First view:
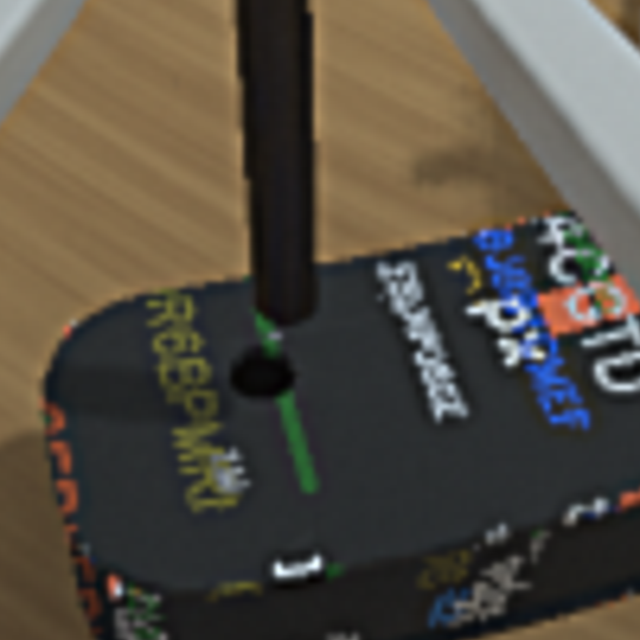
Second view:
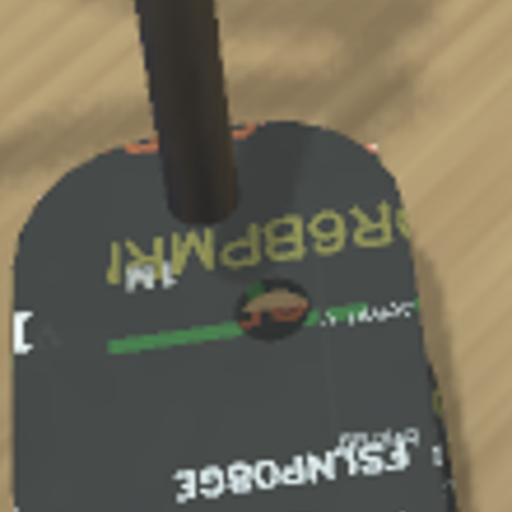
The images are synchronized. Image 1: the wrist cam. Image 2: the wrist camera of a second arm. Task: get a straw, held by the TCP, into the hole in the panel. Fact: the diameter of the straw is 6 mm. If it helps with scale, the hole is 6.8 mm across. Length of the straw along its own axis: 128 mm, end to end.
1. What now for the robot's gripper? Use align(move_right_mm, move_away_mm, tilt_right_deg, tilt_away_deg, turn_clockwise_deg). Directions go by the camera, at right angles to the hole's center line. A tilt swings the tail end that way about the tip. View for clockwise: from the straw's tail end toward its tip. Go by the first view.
align(-2.2, 2.4, 2, -5, 0)
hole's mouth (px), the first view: [262, 373]
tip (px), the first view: [286, 301]
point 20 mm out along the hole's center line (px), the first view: [262, 271]
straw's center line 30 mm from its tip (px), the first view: [276, 85]
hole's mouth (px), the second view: [272, 309]
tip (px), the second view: [203, 198]
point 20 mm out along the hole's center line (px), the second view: [233, 166]
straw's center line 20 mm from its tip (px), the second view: [178, 25]
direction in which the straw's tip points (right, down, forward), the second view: [-0.04, 0.67, 0.74]
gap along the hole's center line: 18.5 mm
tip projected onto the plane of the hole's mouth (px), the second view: [241, 328]
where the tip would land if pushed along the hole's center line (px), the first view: [283, 393]

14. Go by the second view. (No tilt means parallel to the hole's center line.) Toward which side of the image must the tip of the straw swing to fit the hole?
Right

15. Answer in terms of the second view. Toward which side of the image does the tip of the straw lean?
Left
